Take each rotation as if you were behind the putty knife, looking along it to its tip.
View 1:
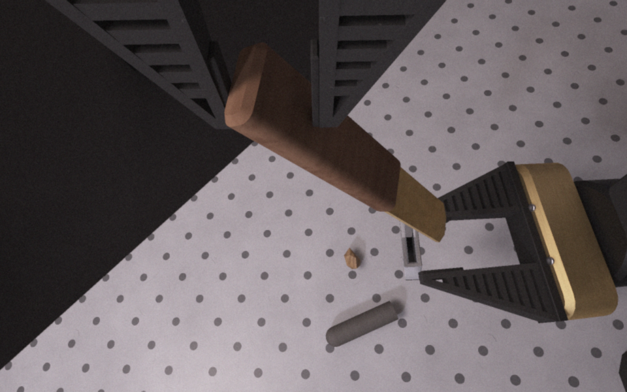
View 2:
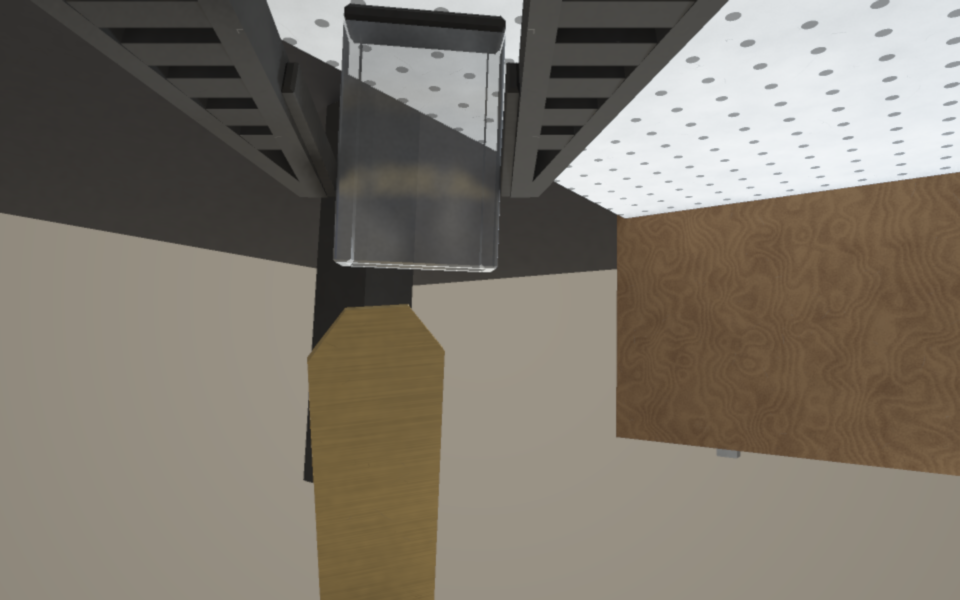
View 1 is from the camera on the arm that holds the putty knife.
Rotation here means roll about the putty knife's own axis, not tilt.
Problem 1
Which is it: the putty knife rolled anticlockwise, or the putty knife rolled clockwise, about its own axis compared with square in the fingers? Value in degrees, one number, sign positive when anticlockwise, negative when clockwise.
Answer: -13

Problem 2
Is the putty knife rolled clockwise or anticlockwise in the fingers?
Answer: Clockwise
